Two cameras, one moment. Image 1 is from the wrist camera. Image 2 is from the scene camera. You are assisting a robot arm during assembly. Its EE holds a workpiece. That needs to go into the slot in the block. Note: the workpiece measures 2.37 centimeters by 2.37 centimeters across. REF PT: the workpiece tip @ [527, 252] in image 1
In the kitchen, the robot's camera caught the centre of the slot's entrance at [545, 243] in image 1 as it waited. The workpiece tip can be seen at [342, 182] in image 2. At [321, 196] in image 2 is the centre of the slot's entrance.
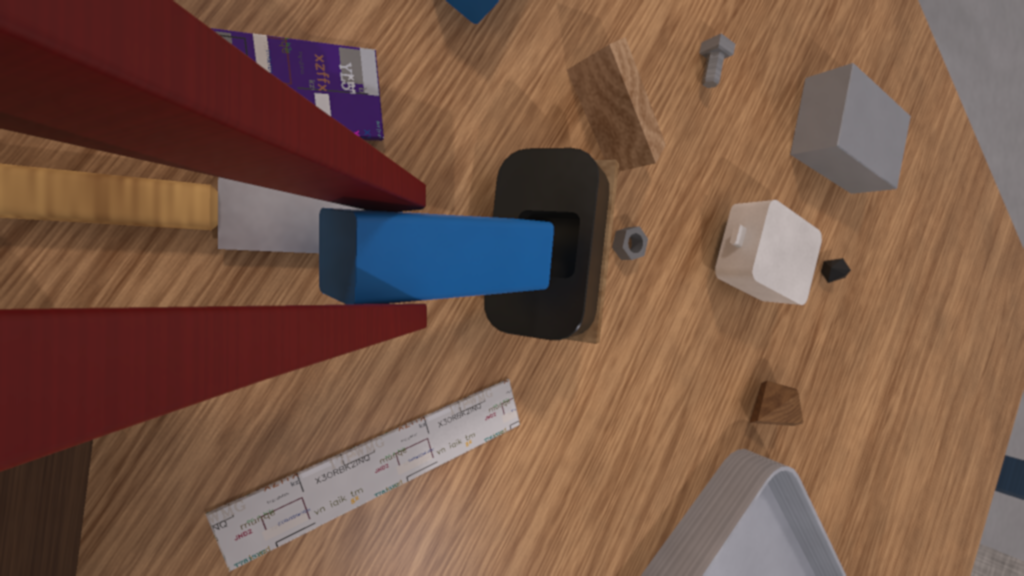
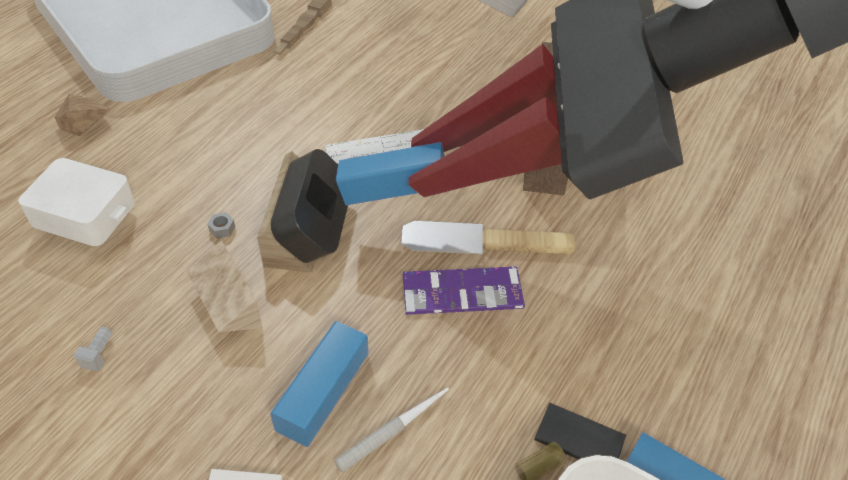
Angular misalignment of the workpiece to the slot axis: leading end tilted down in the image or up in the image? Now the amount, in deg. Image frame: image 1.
up, 12°
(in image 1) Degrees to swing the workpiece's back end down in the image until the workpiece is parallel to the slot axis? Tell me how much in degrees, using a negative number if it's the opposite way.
-12
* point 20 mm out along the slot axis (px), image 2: [343, 186]
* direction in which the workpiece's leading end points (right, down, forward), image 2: [-0.98, 0.16, 0.15]
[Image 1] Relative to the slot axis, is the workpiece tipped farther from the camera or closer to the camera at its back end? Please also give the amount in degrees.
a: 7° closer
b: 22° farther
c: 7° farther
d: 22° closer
b
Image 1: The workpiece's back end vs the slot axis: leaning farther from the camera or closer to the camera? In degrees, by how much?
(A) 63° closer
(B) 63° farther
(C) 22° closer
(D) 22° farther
D
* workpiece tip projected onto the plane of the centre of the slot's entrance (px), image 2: [324, 191]
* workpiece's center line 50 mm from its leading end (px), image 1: [406, 254]
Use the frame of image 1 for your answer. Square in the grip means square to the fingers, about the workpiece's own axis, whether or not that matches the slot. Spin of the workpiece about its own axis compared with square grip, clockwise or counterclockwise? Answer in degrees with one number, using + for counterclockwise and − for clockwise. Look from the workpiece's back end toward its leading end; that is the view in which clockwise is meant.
-12
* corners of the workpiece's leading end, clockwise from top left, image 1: [508, 218], [554, 222], [548, 290], [503, 279]
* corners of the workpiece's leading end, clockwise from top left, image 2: [339, 158], [349, 185], [346, 207], [335, 180]
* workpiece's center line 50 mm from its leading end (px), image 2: [414, 170]
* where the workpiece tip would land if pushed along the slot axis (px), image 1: [542, 256]
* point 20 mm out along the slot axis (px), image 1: [528, 237]
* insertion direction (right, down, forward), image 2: [-0.80, 0.32, 0.50]
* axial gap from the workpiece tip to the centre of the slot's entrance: 17 mm
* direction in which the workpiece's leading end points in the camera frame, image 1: [0.73, -0.06, 0.68]
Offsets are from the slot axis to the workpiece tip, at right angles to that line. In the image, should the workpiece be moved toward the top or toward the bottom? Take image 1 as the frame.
Top
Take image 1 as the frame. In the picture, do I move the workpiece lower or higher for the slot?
Move it higher in the picture.
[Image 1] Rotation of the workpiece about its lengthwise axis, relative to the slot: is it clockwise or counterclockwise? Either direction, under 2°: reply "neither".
clockwise
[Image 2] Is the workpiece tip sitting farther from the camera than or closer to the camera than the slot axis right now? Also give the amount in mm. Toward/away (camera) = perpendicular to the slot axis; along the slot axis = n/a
farther, 5 mm
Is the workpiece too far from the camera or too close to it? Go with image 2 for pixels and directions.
Too far from the camera, by 5 mm.
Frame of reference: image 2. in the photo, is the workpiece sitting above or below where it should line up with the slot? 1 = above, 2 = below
1
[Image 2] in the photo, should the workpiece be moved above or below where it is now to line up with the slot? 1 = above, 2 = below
2
